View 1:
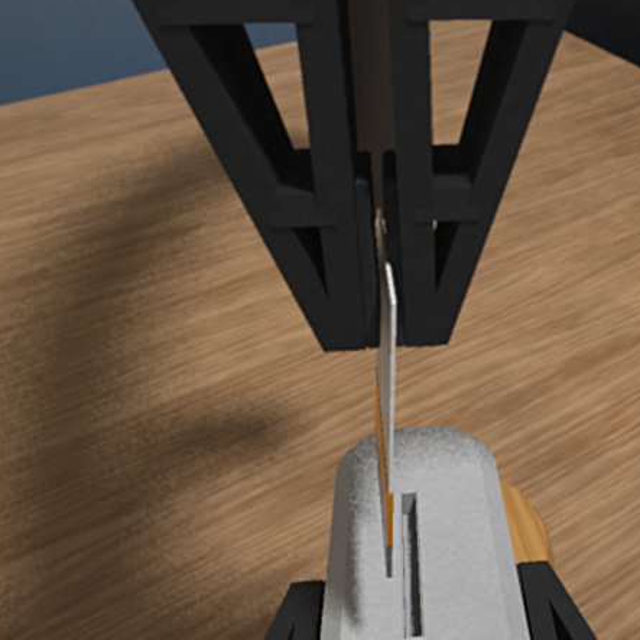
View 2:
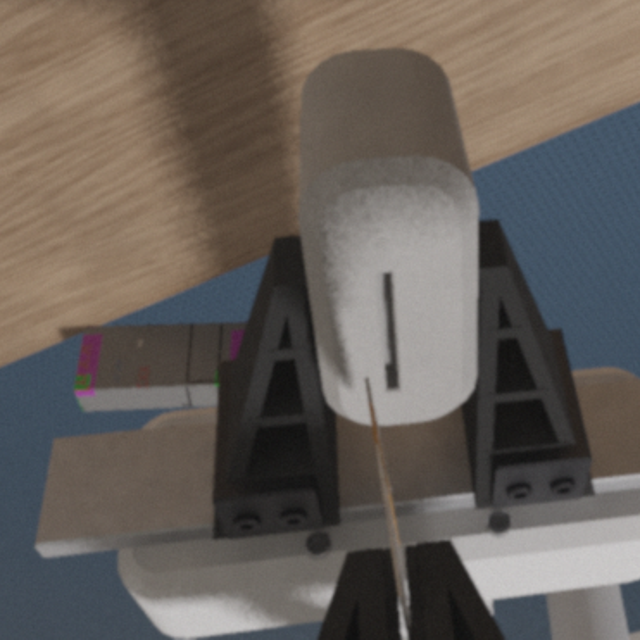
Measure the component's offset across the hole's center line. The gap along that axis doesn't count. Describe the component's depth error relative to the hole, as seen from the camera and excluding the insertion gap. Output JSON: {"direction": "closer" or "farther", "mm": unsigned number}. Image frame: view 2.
{"direction": "farther", "mm": 4.5}
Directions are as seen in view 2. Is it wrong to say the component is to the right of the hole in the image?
Yes
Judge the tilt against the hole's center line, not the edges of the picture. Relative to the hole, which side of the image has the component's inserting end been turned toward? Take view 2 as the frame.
Left
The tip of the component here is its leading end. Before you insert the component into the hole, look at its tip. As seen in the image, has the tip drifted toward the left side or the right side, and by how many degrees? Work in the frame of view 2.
The left side, 4 degrees
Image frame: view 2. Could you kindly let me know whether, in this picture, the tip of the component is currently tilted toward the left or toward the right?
The tip is tilted toward the left.
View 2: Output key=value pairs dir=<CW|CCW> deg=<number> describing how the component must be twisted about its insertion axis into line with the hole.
dir=CW deg=4
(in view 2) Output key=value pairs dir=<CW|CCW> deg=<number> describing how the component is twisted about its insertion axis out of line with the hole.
dir=CCW deg=4
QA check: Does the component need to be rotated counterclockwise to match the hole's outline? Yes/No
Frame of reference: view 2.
No
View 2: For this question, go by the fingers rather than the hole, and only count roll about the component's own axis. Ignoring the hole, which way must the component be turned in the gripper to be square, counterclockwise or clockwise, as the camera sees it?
It must be turned clockwise in the gripper.
